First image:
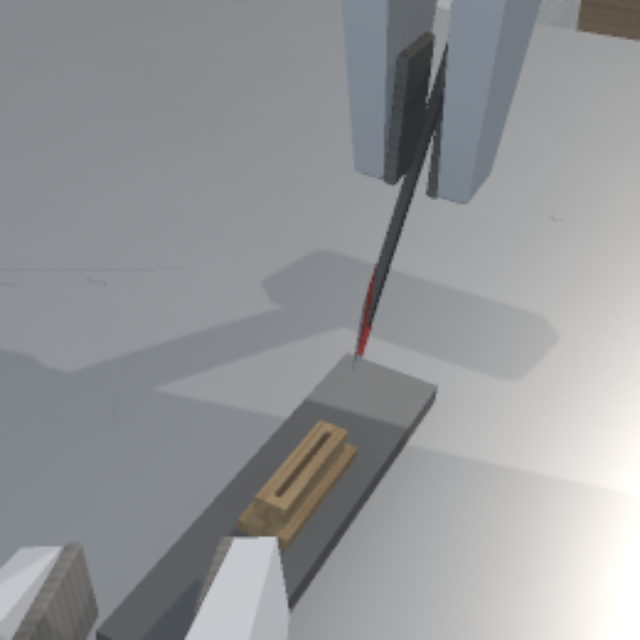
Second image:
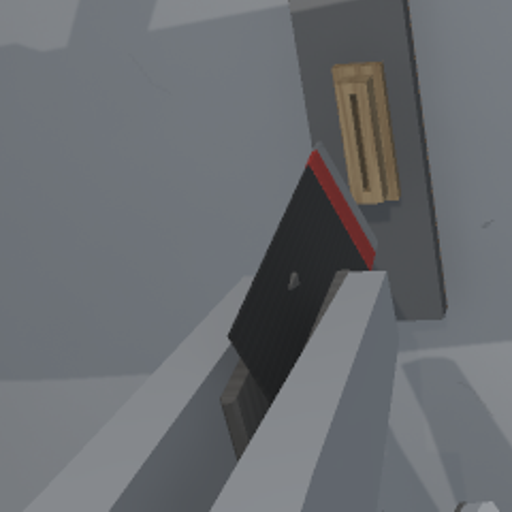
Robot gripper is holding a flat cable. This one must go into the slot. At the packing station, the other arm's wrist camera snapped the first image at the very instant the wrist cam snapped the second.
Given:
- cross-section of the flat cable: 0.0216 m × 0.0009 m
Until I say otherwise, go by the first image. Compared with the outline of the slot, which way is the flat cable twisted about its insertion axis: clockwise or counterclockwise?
It's twisted counterclockwise.
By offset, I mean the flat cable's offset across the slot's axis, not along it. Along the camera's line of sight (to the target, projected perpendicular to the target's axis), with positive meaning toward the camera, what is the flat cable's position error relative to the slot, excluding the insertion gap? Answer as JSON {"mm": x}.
{"mm": -1.0}
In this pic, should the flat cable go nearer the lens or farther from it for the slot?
Nearer
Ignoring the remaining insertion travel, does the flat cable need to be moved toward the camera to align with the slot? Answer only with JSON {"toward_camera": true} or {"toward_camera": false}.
{"toward_camera": true}
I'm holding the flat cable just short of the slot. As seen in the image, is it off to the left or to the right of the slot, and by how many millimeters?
To the right, 7.1 mm
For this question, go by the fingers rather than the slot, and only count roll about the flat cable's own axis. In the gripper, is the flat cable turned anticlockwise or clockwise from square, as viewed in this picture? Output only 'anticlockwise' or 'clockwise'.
anticlockwise
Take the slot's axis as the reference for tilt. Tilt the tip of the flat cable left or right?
Right
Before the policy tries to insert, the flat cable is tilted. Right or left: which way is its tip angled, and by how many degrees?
Left, 7 degrees
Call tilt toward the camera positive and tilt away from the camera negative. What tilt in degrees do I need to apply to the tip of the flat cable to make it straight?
+2°
